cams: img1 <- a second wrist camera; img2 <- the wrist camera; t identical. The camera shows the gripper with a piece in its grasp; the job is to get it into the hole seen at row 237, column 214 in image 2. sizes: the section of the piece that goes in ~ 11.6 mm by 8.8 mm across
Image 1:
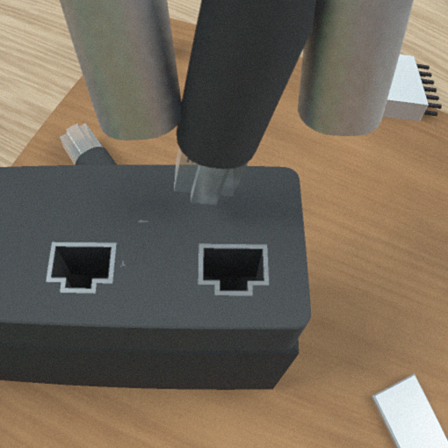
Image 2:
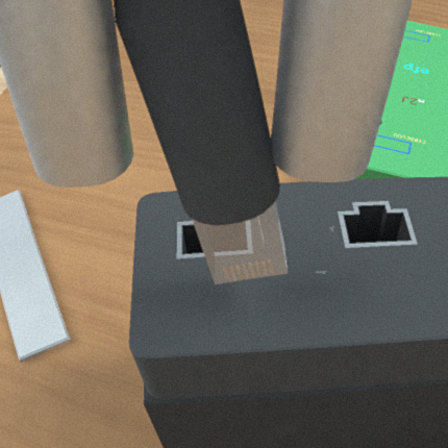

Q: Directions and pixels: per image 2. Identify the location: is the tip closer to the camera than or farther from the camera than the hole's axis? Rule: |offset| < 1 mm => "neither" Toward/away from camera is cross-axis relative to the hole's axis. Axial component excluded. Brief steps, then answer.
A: Image 2: tip at (250, 264), hole at (214, 237)
Image 1: tip at (204, 179), hole at (233, 264)
Let g be the gap along the axis, d the offset away from image 2's camera, and s the offset to the right in image 2
s ≈ 5.8 mm
In image 2 it looks -5.0 mm out along the axis: 0.64 g + 0.77 d - 0.03 s = -5.0
In image 1 it looks 15.8 mm out along the axis: 0.42 g - 0.9 d - 0.13 s = 15.8
Solving: g = 9.3 mm, d = -14.0 mm
So: Closer
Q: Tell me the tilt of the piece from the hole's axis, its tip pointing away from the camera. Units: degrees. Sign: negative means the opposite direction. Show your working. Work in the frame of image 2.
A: Tip at (250, 264)
30 mm back along its center line: (207, 108)
If it were straight, that would be at (242, 116)
The difference has a component of 14.4 px farther from the camera
At about 4.92 px/mm, that's 14.4 / 4.92 = 2.9 mm
Its back end leans asin(2.9 / 30) = 6° that way, so its tip points closer to the camera
So: -6
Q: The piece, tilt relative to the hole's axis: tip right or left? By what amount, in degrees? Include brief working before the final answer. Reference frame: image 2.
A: Tip at (250, 264)
30 mm back along its center line: (207, 108)
If it were straight, that would be at (242, 116)
The difference has a component of 34.3 px left
At about 8.11 px/mm, that's 34.3 / 8.11 = 4.2 mm
Its back end leans asin(4.2 / 30) = 8° that way, so its tip points right
So: Right, 8 degrees
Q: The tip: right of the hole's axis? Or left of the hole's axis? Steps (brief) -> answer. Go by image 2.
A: Tip at (250, 264), hole at (214, 237)
Gap along the axis ≈ 9.4 mm
Pushed straight in, it lands at (251, 297)
Its miss has a component of 32.4 px right
Scale that way ≈ 5.55 px/mm
Offset = 32.4 / 5.55 = 5.8 mm
So: Right
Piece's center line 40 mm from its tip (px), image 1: (249, 36)
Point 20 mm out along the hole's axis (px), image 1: (239, 214)
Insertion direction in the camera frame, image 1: [-0.05, 0.44, 0.90]
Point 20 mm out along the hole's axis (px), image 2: (204, 159)
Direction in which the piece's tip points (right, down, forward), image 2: [0.25, 0.59, 0.77]
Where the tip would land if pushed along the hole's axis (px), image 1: (203, 204)
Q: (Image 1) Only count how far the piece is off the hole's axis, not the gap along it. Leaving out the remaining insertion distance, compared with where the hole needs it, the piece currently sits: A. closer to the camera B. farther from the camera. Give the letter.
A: B
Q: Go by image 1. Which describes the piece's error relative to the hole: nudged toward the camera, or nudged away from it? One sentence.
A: It's nudged away from the camera.
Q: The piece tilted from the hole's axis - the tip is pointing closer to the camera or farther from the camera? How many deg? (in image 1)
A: Farther, 5 degrees
